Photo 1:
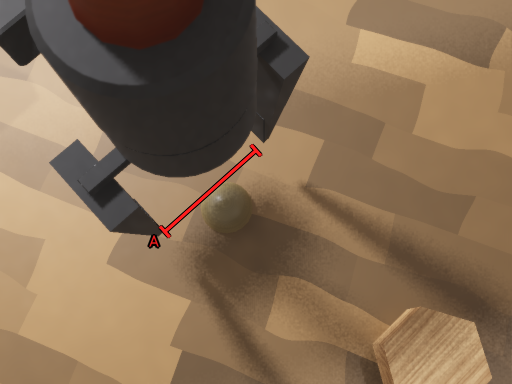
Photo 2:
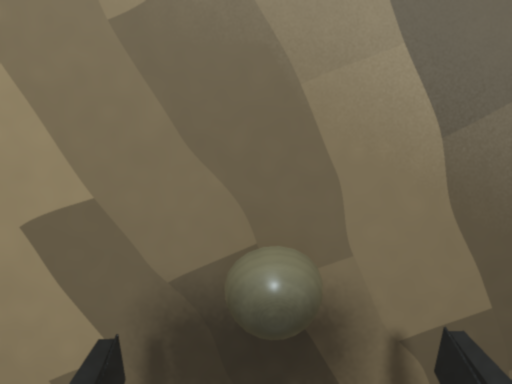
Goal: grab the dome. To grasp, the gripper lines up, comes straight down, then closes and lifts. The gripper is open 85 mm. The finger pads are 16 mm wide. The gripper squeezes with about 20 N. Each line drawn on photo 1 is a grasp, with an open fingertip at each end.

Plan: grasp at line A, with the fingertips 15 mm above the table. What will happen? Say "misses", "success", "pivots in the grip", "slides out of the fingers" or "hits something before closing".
slides out of the fingers
